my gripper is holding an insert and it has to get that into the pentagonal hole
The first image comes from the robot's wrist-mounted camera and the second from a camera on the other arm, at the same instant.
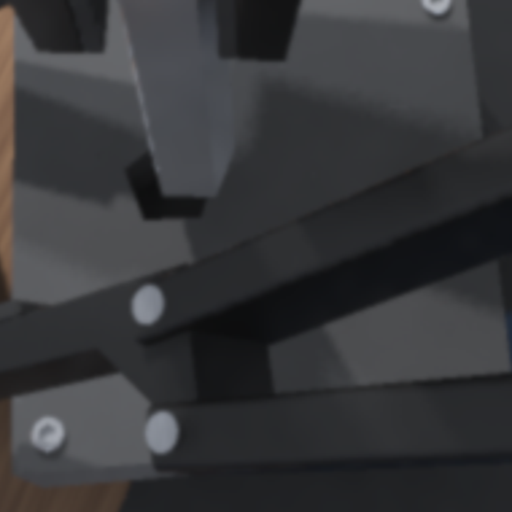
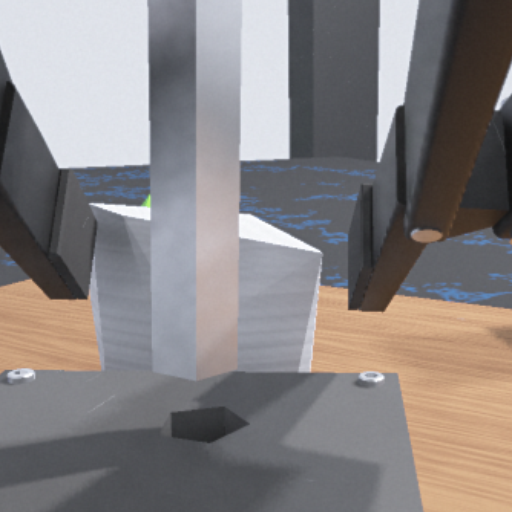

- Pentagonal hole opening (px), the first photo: (171, 180)
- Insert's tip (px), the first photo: (191, 161)
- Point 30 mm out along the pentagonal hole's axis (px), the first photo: (160, 127)
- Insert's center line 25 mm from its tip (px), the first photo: (183, 107)
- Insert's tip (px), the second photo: (194, 365)
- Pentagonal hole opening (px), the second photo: (202, 423)
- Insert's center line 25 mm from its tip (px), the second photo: (194, 212)
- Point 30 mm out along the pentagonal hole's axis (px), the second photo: (196, 250)
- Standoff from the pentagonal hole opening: 12 mm
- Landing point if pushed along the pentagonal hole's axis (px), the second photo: (197, 433)
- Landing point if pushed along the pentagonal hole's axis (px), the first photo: (194, 180)
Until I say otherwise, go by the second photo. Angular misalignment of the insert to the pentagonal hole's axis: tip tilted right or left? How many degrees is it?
2 deg left
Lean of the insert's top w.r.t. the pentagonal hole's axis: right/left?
Right
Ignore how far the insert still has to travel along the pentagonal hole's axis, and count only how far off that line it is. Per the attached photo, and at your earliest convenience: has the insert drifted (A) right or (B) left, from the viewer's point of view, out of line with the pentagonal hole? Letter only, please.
B
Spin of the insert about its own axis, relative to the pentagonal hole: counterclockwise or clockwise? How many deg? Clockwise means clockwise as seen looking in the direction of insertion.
6 deg clockwise
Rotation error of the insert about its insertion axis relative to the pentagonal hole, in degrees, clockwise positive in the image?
+6
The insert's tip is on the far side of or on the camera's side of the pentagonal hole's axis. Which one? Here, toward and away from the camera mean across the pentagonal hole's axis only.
Camera's side
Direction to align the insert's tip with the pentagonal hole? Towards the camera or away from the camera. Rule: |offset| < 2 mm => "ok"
Away
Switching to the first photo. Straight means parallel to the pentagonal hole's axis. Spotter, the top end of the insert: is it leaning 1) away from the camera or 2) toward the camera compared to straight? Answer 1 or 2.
1
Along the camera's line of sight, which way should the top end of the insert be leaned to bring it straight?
Toward the camera
